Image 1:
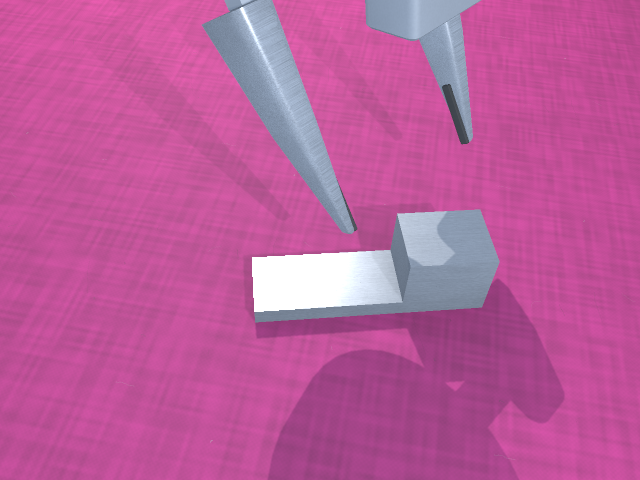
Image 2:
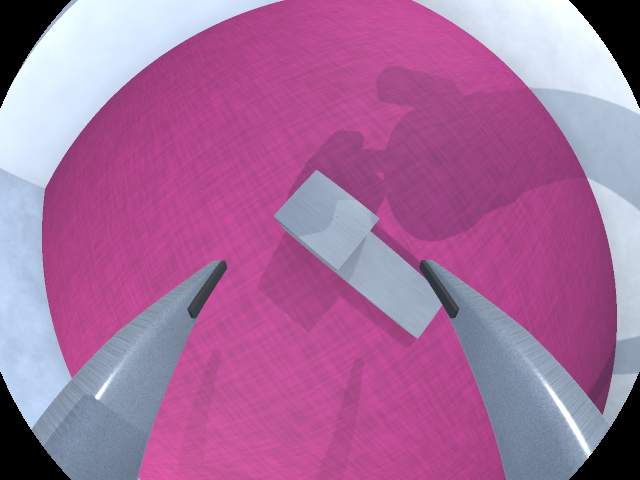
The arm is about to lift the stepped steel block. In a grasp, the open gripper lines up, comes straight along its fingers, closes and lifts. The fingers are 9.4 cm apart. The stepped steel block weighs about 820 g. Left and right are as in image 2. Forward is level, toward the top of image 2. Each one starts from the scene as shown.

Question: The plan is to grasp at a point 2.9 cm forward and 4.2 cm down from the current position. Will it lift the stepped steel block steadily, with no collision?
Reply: Yes

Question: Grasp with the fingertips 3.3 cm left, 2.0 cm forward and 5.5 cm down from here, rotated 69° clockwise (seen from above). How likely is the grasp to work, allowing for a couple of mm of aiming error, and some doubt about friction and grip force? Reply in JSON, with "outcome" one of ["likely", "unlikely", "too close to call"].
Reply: {"outcome": "unlikely"}

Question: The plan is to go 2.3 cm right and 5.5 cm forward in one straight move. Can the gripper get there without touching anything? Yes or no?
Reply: Yes
